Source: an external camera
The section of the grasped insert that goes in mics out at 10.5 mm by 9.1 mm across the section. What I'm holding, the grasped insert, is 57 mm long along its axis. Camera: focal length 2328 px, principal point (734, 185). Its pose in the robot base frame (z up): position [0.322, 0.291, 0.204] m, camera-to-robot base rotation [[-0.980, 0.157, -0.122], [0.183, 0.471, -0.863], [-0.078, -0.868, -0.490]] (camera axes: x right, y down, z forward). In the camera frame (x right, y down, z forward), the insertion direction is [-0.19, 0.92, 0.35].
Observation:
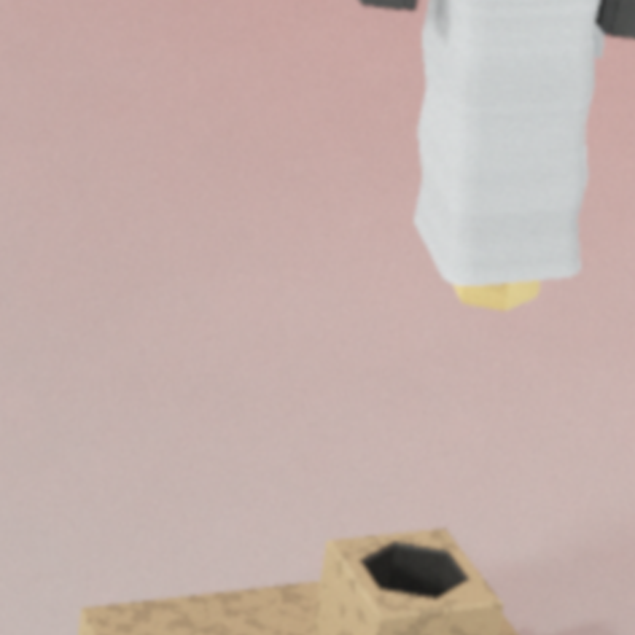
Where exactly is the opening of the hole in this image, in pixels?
(414, 569)

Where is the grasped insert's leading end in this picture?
(493, 289)

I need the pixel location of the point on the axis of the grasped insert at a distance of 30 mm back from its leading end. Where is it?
(508, 48)

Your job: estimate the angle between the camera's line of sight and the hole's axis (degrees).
59.1°

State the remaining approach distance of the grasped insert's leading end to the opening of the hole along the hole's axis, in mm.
30.3 mm

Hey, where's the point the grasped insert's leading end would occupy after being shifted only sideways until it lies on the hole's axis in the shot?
(454, 331)

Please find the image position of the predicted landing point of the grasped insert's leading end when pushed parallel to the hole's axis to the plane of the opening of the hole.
(454, 519)

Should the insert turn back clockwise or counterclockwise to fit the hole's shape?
counterclockwise

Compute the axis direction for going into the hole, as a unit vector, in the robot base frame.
[0.29, 0.10, -0.95]

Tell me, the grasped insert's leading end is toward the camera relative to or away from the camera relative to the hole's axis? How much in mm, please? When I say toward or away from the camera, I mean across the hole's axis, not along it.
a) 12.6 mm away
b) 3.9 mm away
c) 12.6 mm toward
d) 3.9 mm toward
a

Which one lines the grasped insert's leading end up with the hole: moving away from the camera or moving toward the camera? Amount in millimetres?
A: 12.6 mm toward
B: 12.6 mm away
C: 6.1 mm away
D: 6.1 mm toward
A

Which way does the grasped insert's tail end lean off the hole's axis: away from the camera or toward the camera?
Toward

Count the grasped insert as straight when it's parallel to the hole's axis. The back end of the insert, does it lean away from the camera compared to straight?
No

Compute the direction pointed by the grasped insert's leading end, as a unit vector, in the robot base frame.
[0.18, 0.03, -0.98]

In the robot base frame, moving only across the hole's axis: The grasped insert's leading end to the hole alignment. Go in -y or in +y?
+y

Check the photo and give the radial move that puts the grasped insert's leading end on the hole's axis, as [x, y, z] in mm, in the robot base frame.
[5.1, 11.8, 2.7]

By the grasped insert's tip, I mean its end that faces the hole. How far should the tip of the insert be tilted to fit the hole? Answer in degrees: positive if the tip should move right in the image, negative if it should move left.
-5.6°

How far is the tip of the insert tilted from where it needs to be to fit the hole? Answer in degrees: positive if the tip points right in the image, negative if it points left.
+5.6°

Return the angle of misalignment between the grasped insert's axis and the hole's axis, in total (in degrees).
7.6°
